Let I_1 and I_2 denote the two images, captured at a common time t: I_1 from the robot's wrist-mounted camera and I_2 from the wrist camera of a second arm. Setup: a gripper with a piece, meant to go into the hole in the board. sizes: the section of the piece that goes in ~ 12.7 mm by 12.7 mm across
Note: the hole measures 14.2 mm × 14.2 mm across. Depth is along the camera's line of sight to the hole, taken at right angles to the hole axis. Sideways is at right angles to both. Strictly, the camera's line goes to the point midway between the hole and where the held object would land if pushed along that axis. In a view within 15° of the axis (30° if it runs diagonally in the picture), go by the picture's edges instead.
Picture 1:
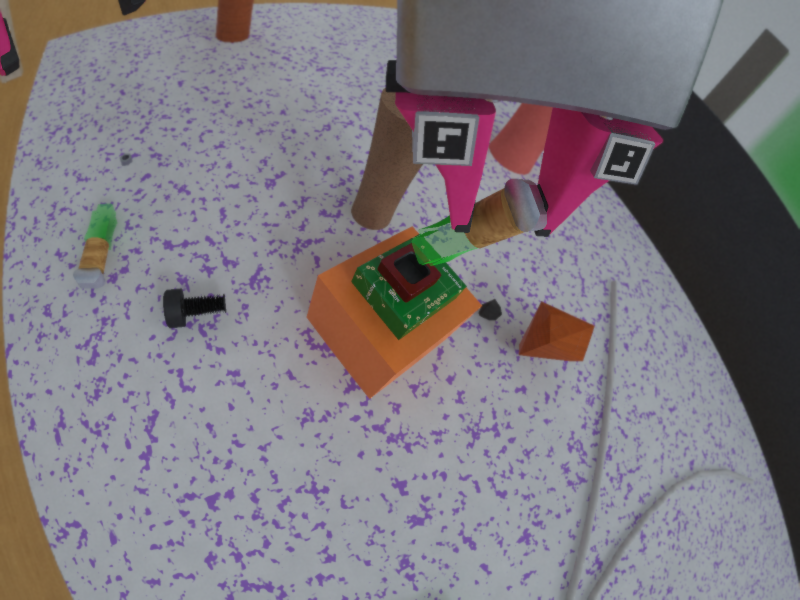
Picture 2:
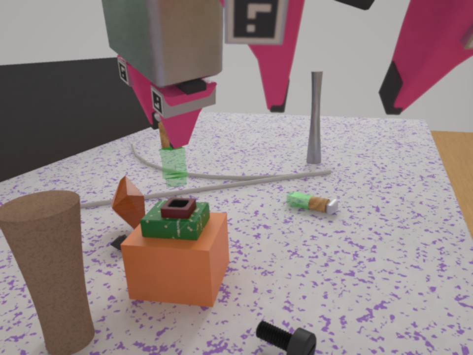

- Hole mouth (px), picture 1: [412, 267]
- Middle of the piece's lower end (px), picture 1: [423, 250]
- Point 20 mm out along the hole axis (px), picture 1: [427, 244]
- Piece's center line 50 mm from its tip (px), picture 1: [512, 210]
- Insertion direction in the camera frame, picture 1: [-0.32, 0.47, 0.82]
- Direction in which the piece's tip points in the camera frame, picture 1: [-0.64, 0.23, 0.73]
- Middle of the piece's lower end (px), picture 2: [176, 186]
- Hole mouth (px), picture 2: [178, 203]
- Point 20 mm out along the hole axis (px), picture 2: [176, 180]
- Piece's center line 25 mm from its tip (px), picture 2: [173, 155]
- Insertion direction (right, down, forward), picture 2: [0.04, 0.94, 0.34]
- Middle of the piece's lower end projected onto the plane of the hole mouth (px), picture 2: [178, 203]
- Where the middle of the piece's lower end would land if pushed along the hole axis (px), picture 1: [412, 267]

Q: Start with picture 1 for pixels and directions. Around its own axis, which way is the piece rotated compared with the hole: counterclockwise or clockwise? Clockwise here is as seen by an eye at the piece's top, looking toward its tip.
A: Clockwise

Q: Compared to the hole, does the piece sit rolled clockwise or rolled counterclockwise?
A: Clockwise

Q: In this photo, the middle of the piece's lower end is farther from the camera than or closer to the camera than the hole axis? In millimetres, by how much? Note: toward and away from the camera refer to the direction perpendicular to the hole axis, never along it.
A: 0.0 mm

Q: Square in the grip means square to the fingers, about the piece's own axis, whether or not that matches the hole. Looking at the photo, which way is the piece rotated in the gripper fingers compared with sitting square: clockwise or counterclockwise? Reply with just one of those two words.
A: counterclockwise

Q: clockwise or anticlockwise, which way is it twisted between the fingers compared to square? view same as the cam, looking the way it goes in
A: anticlockwise

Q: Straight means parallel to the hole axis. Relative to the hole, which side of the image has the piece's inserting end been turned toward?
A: Left
